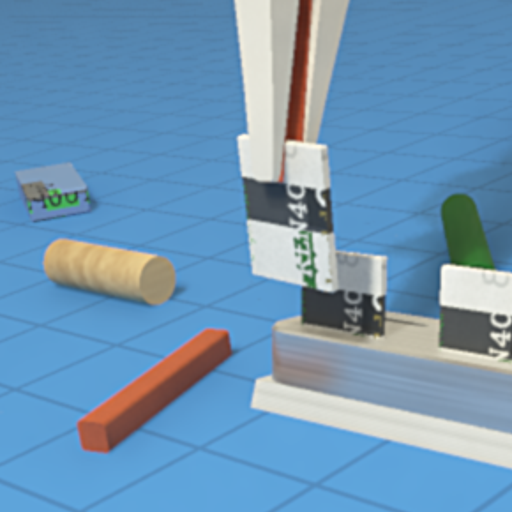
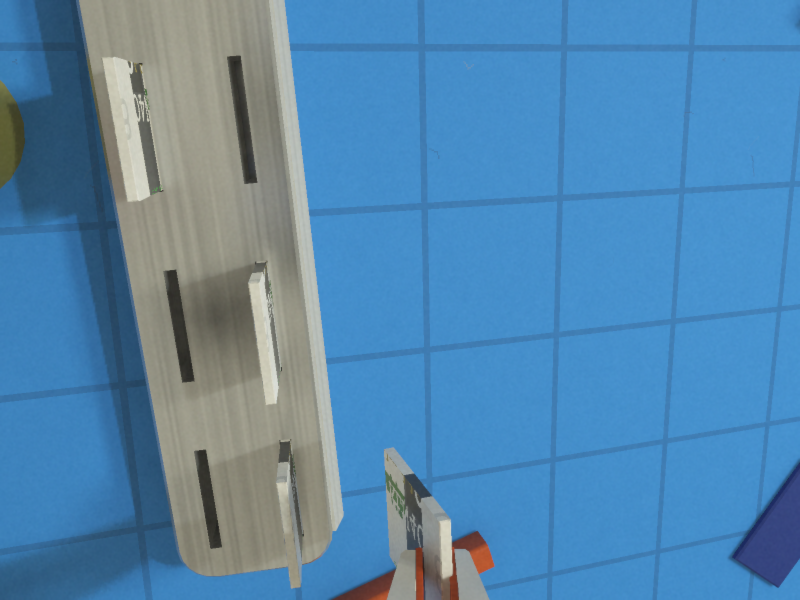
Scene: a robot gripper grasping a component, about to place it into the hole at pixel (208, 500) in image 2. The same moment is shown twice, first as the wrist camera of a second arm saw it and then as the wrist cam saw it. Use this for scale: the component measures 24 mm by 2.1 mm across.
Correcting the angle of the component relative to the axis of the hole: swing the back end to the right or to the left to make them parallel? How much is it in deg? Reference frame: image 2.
left, 10.9°
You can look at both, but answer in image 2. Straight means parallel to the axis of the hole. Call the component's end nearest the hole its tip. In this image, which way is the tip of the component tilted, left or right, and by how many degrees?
Left, 10.9 degrees
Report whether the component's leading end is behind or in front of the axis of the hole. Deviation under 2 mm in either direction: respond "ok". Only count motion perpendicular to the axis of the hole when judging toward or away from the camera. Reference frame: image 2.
in front
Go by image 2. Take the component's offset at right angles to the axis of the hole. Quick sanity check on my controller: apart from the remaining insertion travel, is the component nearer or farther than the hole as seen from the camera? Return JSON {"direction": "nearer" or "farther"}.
{"direction": "nearer"}
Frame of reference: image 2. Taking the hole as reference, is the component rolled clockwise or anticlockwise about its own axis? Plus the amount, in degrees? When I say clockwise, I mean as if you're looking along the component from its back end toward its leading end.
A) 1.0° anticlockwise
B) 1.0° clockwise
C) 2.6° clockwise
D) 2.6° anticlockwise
C
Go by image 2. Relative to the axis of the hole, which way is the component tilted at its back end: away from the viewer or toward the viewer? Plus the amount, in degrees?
toward, 4.1°
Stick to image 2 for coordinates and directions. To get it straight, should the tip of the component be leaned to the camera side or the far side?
Lean it 4.1° to the camera side.
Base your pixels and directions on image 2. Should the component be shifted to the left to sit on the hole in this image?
Yes
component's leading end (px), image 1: (294, 282)
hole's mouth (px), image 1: (386, 319)
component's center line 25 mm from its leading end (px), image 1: (284, 173)
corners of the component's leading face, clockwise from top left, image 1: (253, 274), (259, 271), (338, 289), (332, 292)
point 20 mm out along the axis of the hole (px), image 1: (388, 240)
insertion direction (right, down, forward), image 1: [-0.01, 0.95, 0.32]
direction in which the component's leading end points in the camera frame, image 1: [0.09, 0.87, 0.48]
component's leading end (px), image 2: (391, 502)
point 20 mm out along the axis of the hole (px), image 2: (193, 551)
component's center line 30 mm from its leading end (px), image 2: (443, 580)
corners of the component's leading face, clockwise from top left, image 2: (383, 448), (393, 447), (398, 553), (389, 555)
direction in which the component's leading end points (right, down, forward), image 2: [-0.30, -0.18, 0.94]
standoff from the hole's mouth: 15.3 mm
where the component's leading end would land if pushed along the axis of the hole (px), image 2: (384, 467)
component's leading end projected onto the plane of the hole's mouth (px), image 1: (294, 348)
